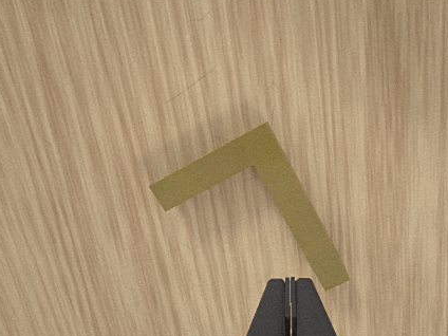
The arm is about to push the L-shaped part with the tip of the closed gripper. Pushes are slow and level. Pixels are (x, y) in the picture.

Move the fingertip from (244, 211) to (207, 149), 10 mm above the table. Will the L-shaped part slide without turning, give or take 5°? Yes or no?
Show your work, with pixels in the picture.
In the picture, it goes mostly up.
The center of mass is at (265, 195).
The push's line passes left of the center of mass.
Pushing up, left of the center of mass, turns it clockwise.
Answer: No
